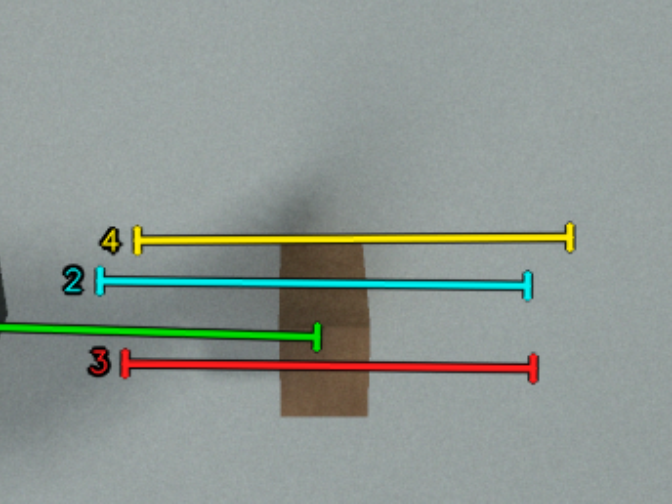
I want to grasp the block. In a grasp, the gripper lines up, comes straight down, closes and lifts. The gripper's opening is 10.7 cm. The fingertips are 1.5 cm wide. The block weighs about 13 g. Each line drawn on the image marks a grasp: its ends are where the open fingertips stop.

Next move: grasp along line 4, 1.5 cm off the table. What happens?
The fingers miss it, and close on air.
